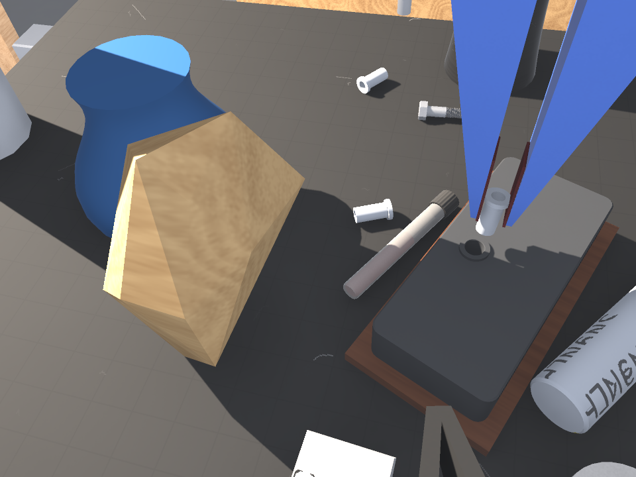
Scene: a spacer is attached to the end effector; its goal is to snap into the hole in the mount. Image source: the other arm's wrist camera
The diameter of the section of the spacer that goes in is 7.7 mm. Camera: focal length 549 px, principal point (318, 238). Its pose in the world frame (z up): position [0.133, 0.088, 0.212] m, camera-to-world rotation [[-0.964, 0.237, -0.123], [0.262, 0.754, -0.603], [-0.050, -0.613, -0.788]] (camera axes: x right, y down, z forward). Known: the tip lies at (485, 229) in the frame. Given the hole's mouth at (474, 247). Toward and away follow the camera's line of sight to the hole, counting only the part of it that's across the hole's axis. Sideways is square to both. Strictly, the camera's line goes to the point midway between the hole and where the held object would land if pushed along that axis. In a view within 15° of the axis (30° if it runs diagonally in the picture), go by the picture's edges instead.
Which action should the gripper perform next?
Swing the spacer's tail end 3.8° to the left and 7.7° nearer to the camera, pivoting on its tip. Move the spacer 1.9 mm to the left and 3.6 mm nearer to the camera. Then guide it straight in.
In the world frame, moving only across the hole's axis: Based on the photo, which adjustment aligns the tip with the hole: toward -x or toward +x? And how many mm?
3.7 mm +x
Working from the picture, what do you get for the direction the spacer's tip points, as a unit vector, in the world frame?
[0.13, 0.06, -0.99]
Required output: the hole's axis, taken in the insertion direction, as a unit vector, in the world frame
[0.00, 0.00, -1.00]
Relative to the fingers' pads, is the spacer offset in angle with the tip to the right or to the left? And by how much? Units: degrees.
4.2° left
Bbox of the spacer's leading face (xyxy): [475, 222, 494, 235]
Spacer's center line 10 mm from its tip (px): (492, 211)
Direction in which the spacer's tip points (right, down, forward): [-0.06, 0.69, 0.72]
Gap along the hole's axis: 8.5 mm
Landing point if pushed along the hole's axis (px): (481, 241)
